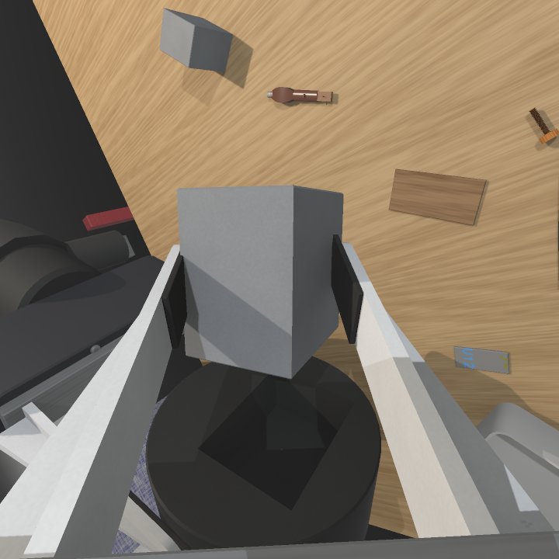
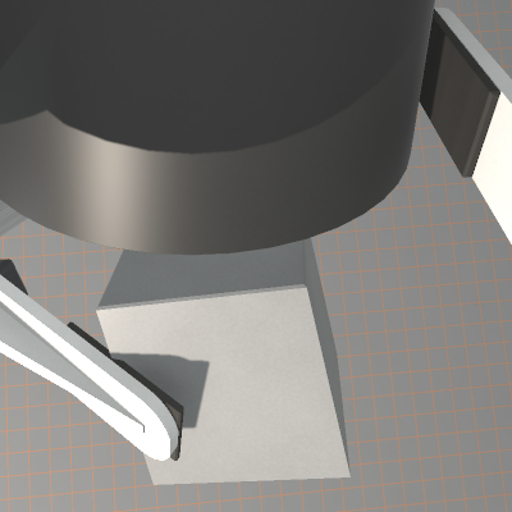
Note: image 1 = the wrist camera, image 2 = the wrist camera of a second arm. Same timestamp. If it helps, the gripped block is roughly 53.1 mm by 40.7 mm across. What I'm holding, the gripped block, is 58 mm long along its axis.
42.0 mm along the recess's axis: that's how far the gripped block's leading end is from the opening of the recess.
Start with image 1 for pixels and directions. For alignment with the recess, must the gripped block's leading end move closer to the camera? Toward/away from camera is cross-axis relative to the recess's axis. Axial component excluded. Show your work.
Image 1: leading end at (270, 340), recess at (281, 423)
Image 2: leading end at (207, 247), recess at (201, 101)
Let g be the gap along the axis, d the offset away from image 1's camera, and s the offset to the right in image 1
s ≈ -3.7 mm
In image 1 it looks 30.6 mm out along the axis: 0.64 g + 0.77 d + 0.01 s = 30.6
In image 2 it looks 1.9 mm across the axis (right is positive): 0.83 d + 0.55 s = 1.9
Solving: g = 42.2 mm, d = 4.7 mm
Final answer: yes
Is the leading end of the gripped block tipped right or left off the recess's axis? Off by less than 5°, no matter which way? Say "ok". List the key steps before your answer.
Leading end at (270, 340)
50 mm back along its center line: (270, 212)
If it were straight, that would be at (266, 219)
The difference has a component of 4.0 px right
At about 2.86 px/mm, that's 4.0 / 2.86 = 1.4 mm
Its back end leans asin(1.4 / 50) = 2° that way, so its leading end points left
Final answer: ok
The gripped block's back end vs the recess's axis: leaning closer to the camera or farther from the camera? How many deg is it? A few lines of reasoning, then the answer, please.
If it were straight, the gripped block would be seen about 53° from end-on
It's seen about 69° from end-on
Its back end leans 69 - 53 = 16° farther from the camera, so its leading end points closer to the camera
Final answer: 16° farther
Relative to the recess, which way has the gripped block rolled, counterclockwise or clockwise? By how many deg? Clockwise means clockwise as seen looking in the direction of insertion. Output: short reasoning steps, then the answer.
Across its leading end, its midline runs from (228, 333) to (317, 349)
Matched to the recess, that would run from (232, 331) to (314, 351)
So it's rolled about 8° counterclockwise
Final answer: 8° counterclockwise
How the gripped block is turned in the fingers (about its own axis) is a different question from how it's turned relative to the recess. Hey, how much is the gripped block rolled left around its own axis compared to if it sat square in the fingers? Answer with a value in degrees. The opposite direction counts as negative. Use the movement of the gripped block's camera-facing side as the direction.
28
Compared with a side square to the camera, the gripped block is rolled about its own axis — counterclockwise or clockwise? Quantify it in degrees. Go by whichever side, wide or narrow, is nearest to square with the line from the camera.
26° clockwise
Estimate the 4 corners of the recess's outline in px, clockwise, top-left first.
(275, 367), (355, 402), (291, 510), (197, 448)
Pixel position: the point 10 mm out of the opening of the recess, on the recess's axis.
(281, 407)
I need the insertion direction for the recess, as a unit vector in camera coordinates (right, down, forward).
[0.02, 0.89, 0.46]
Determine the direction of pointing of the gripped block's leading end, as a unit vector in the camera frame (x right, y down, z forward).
[0.00, 0.98, 0.20]
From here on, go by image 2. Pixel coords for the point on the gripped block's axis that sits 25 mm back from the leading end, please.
(228, 323)
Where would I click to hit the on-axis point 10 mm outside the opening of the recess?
(201, 135)
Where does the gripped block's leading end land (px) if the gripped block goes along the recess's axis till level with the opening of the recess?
(209, 111)
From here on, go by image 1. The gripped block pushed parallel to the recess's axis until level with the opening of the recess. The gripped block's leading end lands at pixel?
(273, 415)
